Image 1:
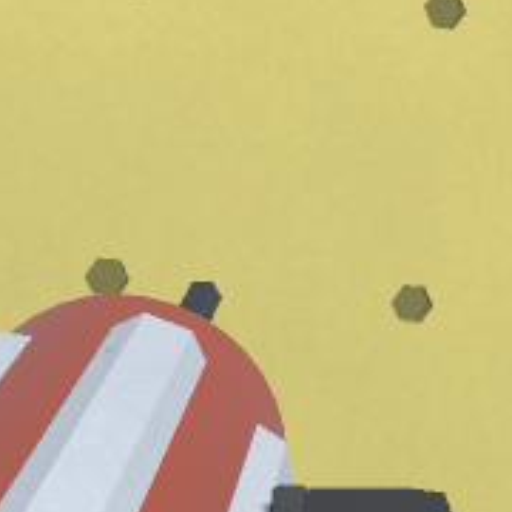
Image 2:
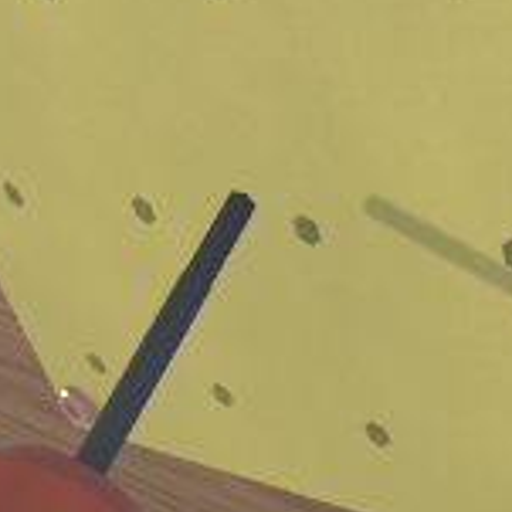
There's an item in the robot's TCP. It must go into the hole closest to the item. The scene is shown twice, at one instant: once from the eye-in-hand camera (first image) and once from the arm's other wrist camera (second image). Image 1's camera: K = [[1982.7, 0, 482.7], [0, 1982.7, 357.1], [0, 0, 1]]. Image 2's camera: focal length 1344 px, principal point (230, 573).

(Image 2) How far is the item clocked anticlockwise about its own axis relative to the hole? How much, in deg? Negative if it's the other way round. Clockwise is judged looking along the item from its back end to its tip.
8
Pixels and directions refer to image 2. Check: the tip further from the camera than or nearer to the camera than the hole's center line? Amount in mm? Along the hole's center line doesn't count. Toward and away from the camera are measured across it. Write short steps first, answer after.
Tip at (242, 201), hole at (306, 230)
Gap along the axis ≈ 6.5 mm
Pushed straight in, it lands at (285, 165)
Its miss has a component of 23.5 px nearer to the camera
Scale that way ≈ 6.1 px/mm
Offset = 23.5 / 6.1 = 3.9 mm
=> Nearer, 3.9 mm
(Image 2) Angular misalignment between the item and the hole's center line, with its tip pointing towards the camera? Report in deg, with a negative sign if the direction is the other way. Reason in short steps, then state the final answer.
If it were straight, the item would be seen about 56° from end-on
It's seen about 56° from end-on
Its back end leans 56 - 56 = 0°
=> 0
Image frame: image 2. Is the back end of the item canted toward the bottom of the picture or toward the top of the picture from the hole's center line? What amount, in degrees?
Down, 17°
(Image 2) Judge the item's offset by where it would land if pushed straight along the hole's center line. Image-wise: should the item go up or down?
Down
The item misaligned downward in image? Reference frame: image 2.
No
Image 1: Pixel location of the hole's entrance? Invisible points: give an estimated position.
(107, 278)
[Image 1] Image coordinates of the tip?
(203, 296)
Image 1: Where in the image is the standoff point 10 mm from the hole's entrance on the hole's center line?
(117, 293)
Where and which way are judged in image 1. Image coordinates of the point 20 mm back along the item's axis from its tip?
(166, 369)
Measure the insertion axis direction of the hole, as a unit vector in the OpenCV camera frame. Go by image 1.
[-0.26, -0.16, 0.95]
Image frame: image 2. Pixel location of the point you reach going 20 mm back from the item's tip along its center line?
(148, 364)
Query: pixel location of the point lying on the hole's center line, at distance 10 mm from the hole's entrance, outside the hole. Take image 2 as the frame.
(243, 286)
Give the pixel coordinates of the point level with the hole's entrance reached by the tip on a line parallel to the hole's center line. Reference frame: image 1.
(193, 286)
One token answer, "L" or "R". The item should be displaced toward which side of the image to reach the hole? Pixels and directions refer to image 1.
L
